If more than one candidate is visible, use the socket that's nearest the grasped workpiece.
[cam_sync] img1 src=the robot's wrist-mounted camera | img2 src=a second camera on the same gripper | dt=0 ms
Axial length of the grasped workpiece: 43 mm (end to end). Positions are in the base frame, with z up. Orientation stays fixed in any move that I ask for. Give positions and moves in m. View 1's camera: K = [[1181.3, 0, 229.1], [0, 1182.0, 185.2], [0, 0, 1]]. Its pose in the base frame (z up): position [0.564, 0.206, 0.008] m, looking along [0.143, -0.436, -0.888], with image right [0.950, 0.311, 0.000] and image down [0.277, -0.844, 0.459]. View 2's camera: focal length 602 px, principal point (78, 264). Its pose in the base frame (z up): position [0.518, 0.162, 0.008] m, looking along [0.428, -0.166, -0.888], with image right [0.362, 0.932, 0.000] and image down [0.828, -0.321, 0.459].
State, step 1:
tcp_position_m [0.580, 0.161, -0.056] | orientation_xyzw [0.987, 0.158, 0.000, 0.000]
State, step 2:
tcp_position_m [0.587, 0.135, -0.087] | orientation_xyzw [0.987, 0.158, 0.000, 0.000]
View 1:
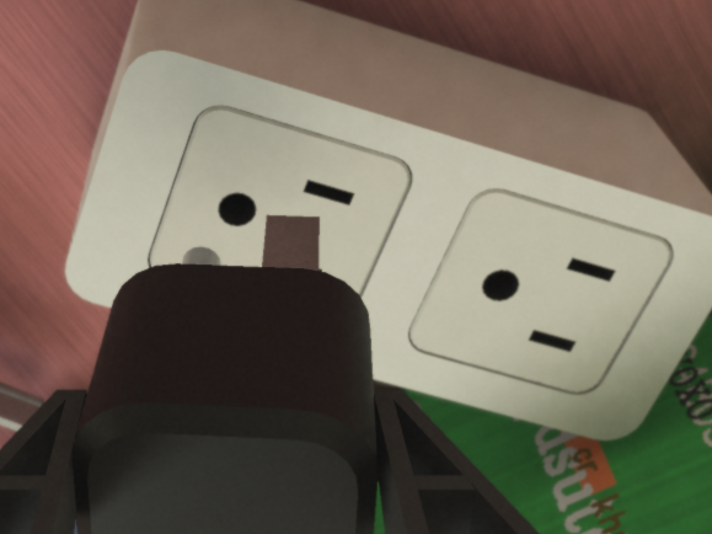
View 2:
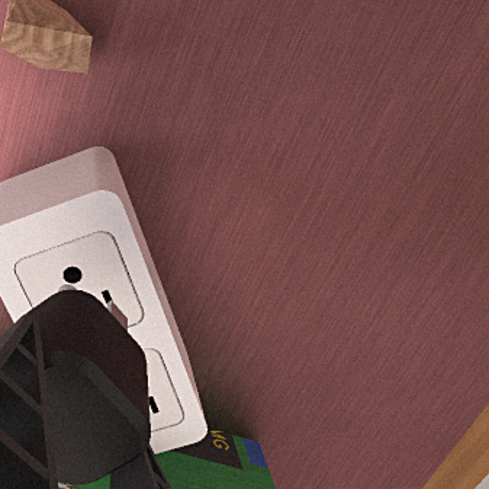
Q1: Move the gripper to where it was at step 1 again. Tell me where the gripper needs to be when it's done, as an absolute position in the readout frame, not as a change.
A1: [0.580, 0.161, -0.056]
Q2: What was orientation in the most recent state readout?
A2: [0.987, 0.158, 0.000, 0.000]
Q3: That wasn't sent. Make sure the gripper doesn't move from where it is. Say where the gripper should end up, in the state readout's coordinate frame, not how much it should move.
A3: [0.587, 0.135, -0.087]
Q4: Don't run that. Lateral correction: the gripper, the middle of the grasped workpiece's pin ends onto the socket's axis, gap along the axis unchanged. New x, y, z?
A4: [0.592, 0.132, -0.087]
